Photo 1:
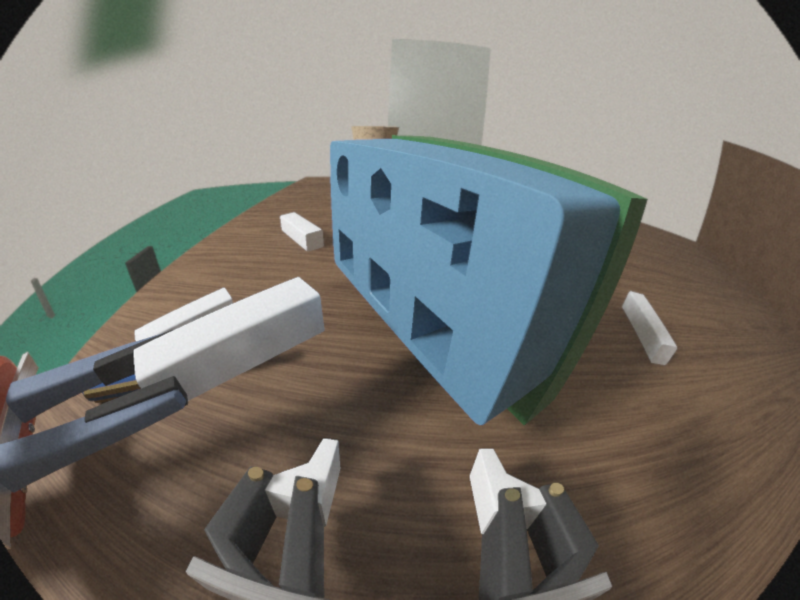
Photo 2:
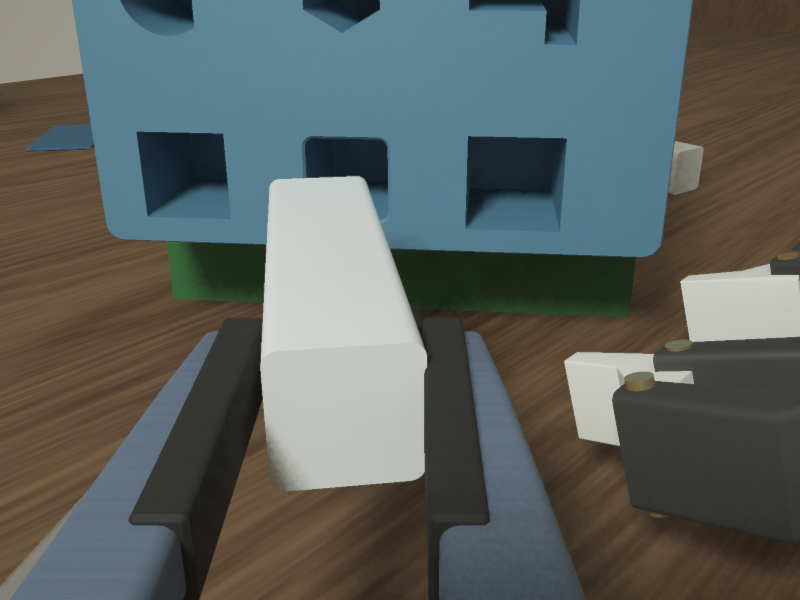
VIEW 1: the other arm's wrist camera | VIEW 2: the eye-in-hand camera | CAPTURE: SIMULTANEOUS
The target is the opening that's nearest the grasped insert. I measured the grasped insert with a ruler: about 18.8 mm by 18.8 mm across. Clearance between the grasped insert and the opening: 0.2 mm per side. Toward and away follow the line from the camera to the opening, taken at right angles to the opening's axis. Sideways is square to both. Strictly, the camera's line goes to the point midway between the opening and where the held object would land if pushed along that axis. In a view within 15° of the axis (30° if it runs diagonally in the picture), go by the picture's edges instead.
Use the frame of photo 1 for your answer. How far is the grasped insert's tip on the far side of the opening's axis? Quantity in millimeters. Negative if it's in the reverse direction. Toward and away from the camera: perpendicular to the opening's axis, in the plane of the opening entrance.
-0.1

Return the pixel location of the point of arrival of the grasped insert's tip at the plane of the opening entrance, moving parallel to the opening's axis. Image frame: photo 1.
(378, 285)

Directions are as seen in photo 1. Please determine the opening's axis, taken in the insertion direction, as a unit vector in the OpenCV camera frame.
[0.85, -0.26, 0.45]

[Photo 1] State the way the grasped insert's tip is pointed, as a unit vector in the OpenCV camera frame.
[0.71, -0.37, 0.60]

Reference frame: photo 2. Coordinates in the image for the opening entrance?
(346, 180)

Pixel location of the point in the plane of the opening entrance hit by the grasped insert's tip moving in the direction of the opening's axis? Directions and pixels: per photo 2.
(347, 180)

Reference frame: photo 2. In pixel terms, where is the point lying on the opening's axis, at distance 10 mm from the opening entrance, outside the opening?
(339, 192)

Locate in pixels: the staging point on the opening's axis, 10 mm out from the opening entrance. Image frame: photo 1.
(358, 290)

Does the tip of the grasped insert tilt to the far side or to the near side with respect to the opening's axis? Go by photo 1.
Far side

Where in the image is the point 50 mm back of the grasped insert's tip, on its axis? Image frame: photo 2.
(335, 333)

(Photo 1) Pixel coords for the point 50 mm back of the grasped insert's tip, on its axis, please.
(198, 356)

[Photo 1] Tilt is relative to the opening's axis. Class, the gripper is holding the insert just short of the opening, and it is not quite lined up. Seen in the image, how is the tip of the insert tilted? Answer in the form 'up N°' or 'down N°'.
up 7.5°

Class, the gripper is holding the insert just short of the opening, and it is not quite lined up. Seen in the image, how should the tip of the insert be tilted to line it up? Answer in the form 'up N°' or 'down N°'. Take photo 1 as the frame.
down 7.5°

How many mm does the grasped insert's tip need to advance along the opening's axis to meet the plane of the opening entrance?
32.0 mm

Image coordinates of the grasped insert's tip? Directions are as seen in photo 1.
(310, 304)

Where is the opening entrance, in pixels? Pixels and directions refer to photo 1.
(378, 284)

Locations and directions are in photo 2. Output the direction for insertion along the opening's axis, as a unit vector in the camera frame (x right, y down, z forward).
[0.10, -0.40, 0.91]

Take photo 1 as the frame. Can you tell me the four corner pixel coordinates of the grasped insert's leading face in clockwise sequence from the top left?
(296, 275), (320, 294), (325, 333), (302, 311)

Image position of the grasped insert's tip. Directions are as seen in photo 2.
(320, 224)

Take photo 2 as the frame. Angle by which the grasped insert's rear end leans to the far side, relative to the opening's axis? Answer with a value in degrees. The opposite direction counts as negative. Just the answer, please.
-7.7

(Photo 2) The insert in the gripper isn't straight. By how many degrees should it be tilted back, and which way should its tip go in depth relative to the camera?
7.7°, tip toward the camera
